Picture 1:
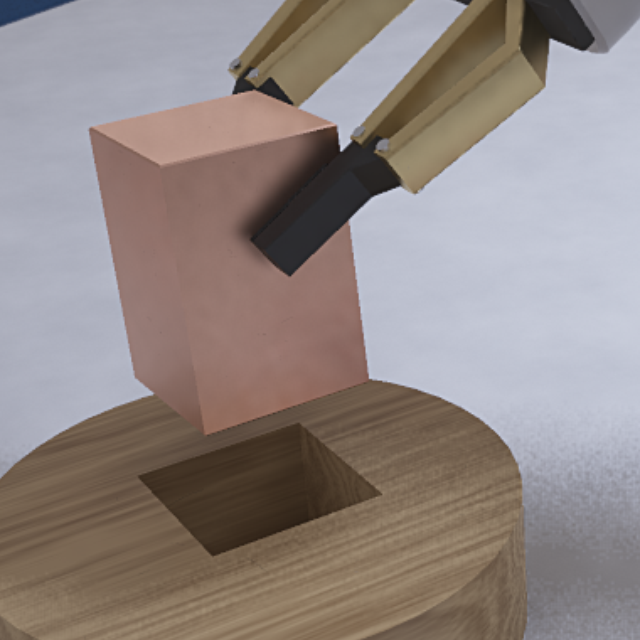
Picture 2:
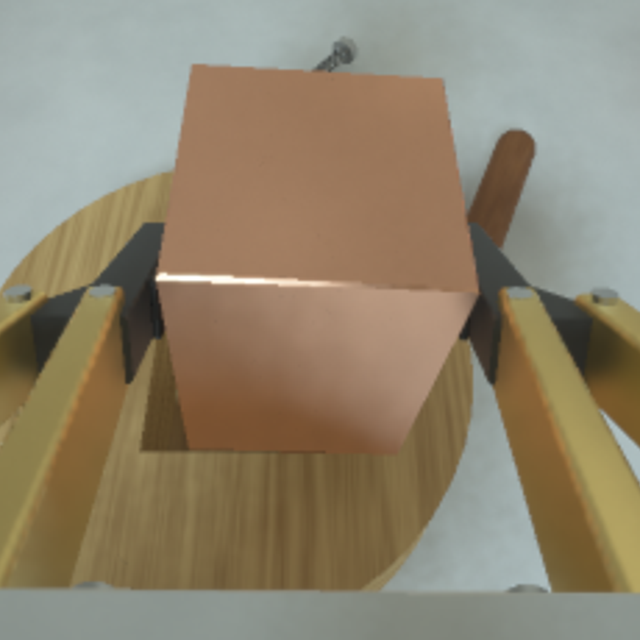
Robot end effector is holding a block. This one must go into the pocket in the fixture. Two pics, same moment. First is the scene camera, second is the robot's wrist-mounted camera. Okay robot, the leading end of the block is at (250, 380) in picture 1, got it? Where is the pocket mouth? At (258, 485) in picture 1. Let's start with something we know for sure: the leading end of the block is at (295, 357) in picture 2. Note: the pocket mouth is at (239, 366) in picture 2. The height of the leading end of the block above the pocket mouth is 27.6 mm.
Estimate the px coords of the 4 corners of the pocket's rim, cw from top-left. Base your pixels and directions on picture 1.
(136, 476), (298, 422), (383, 494), (212, 556)
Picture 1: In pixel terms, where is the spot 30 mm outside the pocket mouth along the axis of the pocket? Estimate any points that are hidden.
(249, 406)
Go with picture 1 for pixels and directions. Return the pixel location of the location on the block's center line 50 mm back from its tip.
(229, 242)
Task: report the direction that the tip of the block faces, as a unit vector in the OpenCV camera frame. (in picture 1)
[0.07, 0.91, 0.40]
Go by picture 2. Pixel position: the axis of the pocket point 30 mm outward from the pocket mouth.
(231, 324)
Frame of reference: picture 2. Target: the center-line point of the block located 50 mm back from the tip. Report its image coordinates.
(306, 268)
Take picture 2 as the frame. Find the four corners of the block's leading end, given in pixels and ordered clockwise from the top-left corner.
(210, 275), (381, 282), (394, 453), (191, 447)
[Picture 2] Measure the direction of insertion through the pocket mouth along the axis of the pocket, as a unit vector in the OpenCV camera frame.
[0.00, 0.60, 0.80]
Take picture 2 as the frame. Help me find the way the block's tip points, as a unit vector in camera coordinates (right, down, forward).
[-0.07, 0.61, 0.79]
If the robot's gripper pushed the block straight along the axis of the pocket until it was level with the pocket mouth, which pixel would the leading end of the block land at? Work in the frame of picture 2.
(296, 393)
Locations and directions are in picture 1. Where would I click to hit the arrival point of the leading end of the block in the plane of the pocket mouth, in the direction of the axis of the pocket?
(259, 451)
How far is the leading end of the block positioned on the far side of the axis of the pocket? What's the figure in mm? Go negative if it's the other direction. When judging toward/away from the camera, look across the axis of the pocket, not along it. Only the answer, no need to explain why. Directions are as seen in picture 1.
+22.6
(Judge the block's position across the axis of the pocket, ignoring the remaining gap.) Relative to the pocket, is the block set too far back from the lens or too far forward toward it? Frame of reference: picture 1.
Too far back from the lens, 22.6 mm.
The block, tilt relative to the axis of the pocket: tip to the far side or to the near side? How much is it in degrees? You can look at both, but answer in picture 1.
near side, 3.4 deg
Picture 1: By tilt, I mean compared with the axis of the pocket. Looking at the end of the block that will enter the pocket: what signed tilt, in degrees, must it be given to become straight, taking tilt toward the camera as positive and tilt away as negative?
-3.4°
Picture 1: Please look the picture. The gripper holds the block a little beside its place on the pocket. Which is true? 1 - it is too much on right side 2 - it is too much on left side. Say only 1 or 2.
1
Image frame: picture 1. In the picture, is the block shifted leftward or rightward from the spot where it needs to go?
It's shifted rightward.
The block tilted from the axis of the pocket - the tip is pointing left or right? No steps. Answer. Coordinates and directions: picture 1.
right
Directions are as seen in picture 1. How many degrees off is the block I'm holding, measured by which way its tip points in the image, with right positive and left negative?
1.9°
